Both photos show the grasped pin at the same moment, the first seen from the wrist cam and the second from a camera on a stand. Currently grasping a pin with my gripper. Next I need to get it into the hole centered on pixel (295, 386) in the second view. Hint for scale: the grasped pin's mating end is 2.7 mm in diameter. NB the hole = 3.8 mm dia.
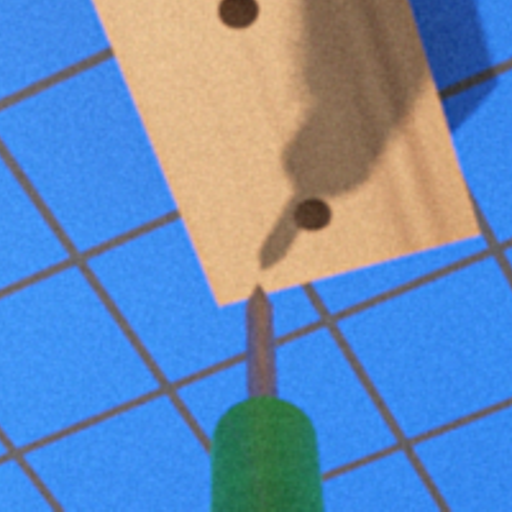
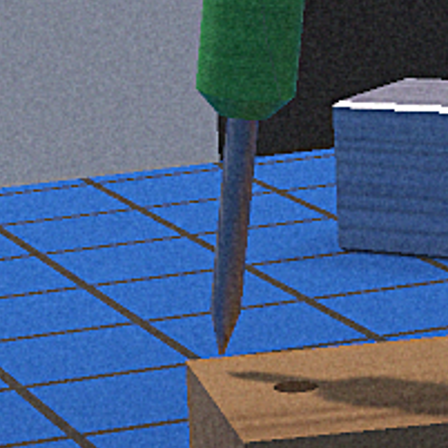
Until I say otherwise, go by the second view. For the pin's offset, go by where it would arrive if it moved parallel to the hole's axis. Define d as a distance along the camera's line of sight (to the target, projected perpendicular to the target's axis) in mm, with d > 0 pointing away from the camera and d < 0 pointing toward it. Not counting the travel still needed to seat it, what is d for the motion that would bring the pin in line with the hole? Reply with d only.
-6.0

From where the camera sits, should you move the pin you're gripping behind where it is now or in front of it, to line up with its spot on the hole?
In front

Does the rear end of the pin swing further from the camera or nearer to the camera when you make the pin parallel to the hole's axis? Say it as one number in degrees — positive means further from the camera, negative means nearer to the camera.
0

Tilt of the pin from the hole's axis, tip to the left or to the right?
left

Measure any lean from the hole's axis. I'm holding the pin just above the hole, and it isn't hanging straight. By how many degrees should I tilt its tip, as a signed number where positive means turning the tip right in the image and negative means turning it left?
8°
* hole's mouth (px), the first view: (312, 215)
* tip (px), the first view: (258, 284)
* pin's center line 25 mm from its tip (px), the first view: (265, 461)
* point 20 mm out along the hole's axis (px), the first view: (330, 366)
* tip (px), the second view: (221, 355)
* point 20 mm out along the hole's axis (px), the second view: (285, 150)
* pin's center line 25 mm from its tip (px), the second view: (247, 66)
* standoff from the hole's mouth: 1.4 mm
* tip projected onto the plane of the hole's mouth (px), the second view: (222, 371)
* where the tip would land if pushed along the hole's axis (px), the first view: (257, 274)
